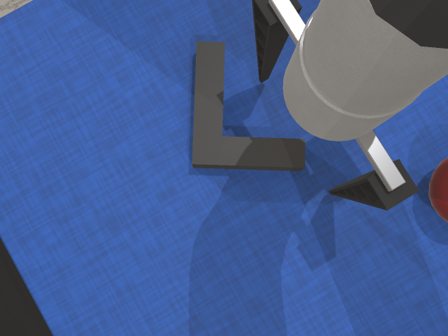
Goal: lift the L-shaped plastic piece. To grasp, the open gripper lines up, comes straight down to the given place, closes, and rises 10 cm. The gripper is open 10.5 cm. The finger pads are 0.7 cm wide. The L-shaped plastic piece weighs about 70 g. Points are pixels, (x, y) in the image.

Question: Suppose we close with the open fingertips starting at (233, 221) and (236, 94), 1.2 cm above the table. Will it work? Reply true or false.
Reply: true
